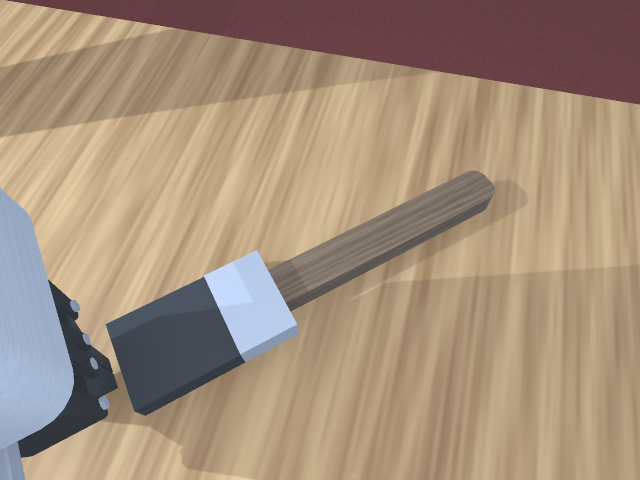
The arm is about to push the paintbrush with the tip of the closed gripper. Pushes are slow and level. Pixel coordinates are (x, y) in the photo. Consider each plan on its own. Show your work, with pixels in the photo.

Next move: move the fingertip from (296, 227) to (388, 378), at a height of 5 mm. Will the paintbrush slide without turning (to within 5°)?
Center of mass: (289, 285)
Looking along the push, its line passes 17 mm left of the center of mass.
Pushing on the left turns it clockwise.
Answer: No.

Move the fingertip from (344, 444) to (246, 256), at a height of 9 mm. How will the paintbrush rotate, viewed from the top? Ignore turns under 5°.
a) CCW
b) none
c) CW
Center of mass: (289, 285)
Looking along the push, its line passes 11 mm left of the center of mass.
Pushing on the left turns it clockwise.
Answer: c

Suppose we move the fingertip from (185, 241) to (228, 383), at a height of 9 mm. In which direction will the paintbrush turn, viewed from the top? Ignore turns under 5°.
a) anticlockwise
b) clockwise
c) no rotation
Center of mass: (289, 285)
Looking along the push, its line passes 37 mm right of the center of mass.
Pushing on the right turns it counterclockwise.
Answer: a
